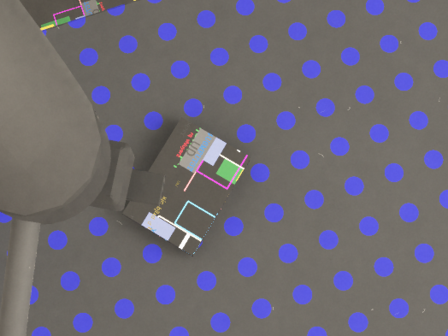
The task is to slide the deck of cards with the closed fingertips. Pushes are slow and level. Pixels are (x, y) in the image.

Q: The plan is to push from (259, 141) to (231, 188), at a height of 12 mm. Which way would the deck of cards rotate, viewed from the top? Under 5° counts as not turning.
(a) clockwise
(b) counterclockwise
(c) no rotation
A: a
